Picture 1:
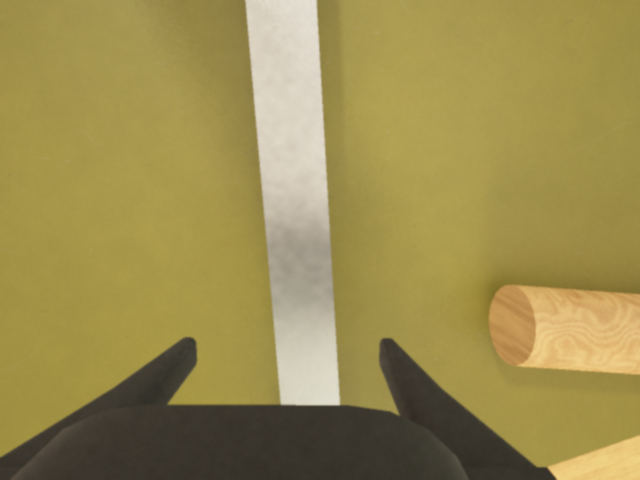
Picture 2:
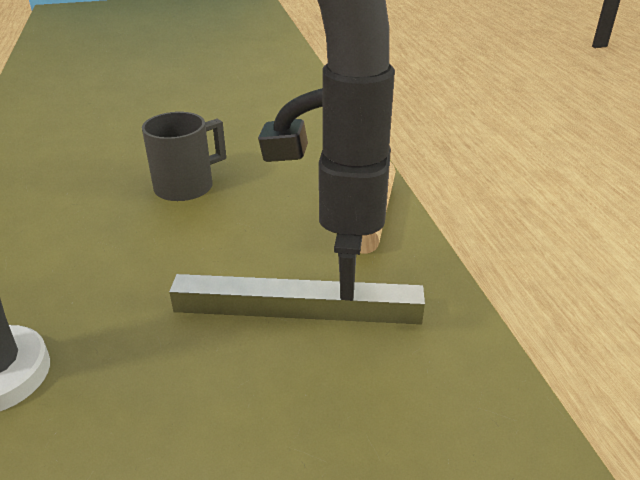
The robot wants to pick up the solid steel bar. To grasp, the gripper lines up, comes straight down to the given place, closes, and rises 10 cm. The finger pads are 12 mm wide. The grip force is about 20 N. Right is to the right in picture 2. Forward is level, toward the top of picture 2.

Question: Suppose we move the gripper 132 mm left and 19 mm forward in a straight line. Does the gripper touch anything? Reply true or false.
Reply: false
